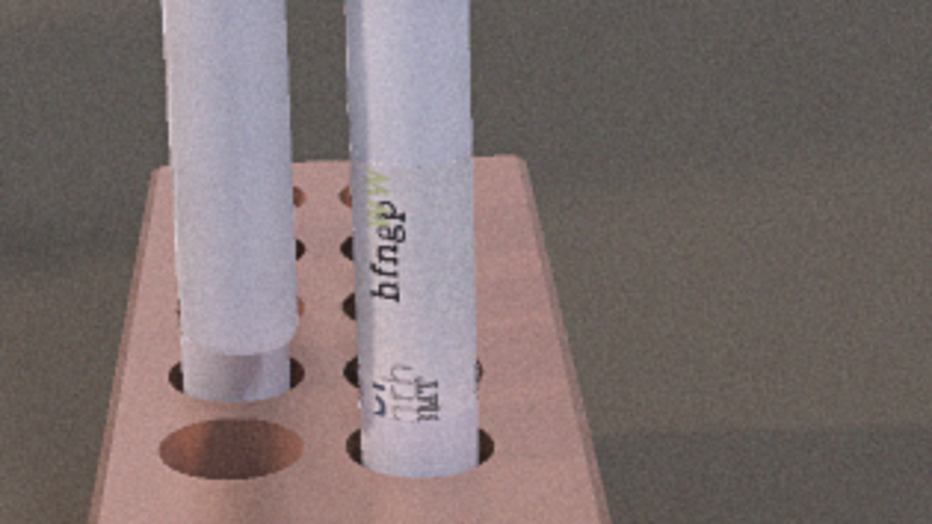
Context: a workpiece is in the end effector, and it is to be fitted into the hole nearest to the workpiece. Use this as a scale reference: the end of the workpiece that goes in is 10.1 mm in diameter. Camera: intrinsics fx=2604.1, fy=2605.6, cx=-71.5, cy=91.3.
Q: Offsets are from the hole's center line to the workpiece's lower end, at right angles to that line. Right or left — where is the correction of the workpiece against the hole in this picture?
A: Left
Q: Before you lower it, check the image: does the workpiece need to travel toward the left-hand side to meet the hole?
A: Yes
